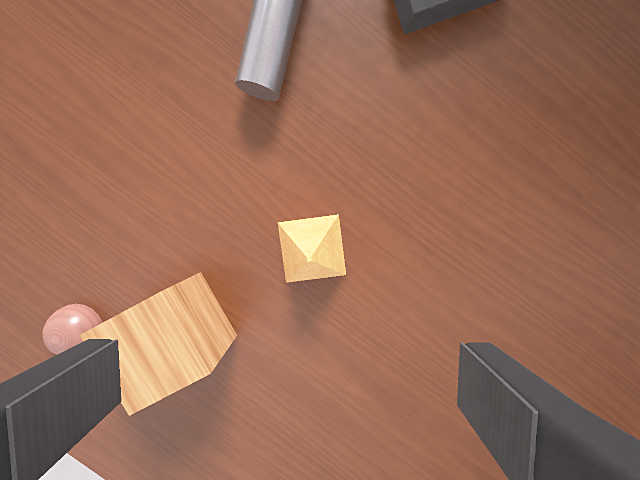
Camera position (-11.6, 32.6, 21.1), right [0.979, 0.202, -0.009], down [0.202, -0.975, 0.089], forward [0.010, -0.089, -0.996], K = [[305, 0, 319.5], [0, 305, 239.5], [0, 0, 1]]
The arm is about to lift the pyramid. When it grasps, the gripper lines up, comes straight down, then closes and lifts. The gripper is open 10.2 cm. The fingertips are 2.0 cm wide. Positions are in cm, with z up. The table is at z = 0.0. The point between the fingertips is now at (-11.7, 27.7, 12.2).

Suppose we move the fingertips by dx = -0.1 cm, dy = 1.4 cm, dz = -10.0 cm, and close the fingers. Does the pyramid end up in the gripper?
Yes.

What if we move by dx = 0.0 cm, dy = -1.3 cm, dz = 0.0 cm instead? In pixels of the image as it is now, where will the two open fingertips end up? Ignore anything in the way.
(114, 411) and (447, 415)

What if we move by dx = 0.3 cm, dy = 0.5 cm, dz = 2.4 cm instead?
(65, 407) and (526, 412)

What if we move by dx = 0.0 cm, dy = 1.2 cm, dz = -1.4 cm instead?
(151, 317) and (448, 320)
